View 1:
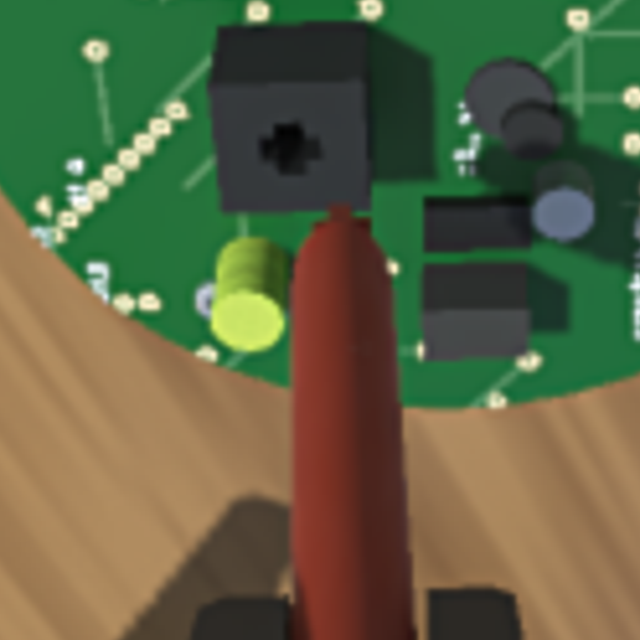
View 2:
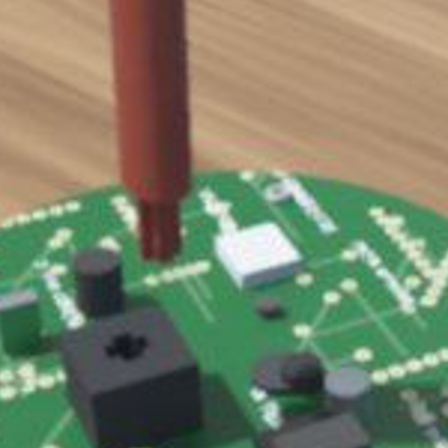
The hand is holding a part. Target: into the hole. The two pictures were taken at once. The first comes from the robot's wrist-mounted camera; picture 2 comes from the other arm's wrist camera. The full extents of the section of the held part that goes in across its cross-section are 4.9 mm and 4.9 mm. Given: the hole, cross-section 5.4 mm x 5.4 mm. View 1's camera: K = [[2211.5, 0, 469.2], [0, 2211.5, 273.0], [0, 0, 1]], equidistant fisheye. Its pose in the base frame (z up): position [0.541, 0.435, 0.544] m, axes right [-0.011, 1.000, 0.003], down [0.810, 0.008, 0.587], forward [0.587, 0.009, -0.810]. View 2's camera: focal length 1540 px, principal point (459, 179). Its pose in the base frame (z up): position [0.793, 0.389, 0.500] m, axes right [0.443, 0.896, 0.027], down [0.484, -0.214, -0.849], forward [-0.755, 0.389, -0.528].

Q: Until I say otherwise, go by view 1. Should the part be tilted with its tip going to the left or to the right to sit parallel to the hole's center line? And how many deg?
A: right, 2.8°
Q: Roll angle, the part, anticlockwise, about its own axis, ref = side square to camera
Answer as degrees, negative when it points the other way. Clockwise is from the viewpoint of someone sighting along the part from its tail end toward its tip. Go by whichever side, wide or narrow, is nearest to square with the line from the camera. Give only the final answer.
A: 2.8
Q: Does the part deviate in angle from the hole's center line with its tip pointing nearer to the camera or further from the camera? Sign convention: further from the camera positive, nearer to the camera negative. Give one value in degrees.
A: 6.1
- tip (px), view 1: (341, 229)
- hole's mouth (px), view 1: (290, 149)
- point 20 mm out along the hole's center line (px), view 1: (274, 285)
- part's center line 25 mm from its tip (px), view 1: (346, 396)
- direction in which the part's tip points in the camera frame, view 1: [-0.06, -0.50, 0.86]
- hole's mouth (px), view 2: (127, 346)
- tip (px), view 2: (160, 255)
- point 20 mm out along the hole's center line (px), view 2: (112, 208)
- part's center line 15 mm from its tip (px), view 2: (154, 139)
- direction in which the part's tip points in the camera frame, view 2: [-0.04, 0.90, 0.43]
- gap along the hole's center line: 12.1 mm
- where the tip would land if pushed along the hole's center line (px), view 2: (167, 336)
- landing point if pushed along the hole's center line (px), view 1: (347, 149)
